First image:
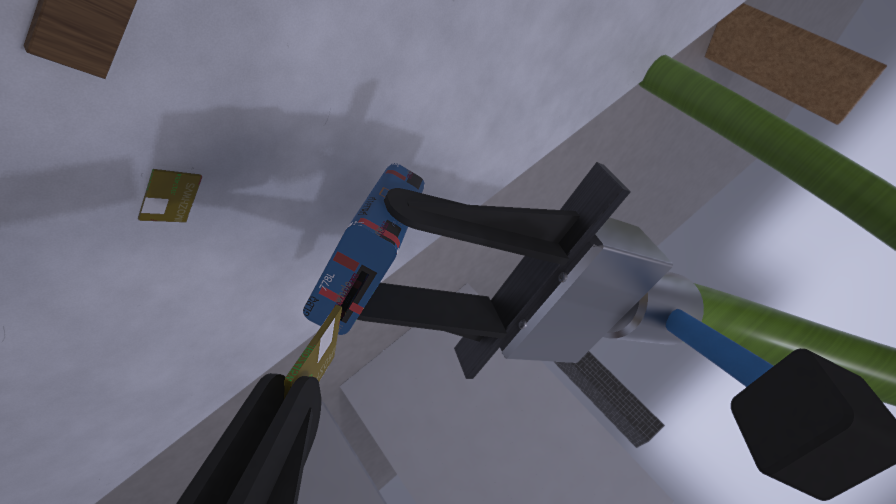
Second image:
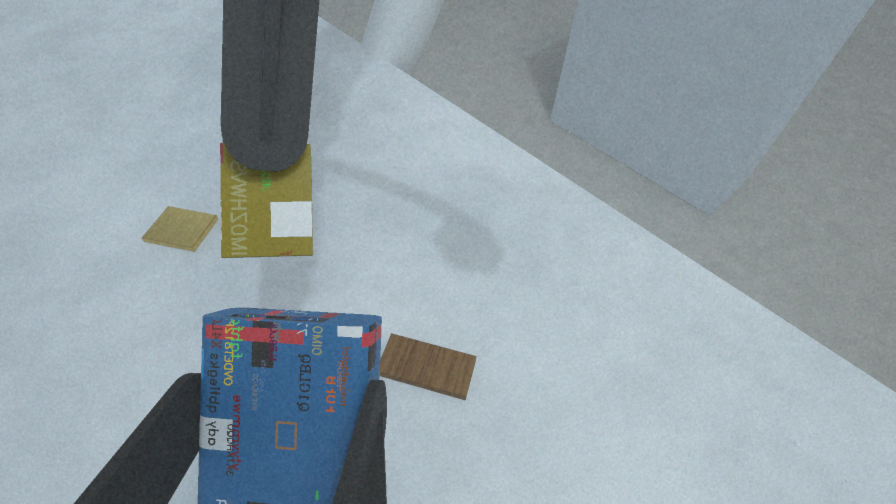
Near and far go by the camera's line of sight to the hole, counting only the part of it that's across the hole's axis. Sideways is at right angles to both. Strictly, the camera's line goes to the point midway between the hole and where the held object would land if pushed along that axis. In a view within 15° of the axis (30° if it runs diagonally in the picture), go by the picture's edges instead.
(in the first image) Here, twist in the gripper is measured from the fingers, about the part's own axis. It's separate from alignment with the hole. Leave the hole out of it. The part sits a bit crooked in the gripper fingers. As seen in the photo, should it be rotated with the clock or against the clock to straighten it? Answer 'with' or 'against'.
against

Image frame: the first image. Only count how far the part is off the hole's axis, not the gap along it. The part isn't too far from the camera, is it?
Yes, it is.

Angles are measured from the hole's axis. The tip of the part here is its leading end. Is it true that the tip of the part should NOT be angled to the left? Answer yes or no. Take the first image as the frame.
no

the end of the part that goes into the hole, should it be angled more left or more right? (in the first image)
left

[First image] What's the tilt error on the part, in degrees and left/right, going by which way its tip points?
5° right

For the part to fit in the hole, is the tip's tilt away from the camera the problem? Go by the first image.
No

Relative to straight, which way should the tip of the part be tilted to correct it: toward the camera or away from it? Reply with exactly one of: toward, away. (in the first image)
away

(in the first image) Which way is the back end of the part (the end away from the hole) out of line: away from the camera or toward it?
Away from the camera

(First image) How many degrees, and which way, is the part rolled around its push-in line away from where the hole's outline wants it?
16° counterclockwise.

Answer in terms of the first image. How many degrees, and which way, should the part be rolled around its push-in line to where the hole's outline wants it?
16° clockwise.

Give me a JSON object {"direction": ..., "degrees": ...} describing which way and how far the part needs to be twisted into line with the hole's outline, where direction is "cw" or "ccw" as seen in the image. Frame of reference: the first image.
{"direction": "cw", "degrees": 16}
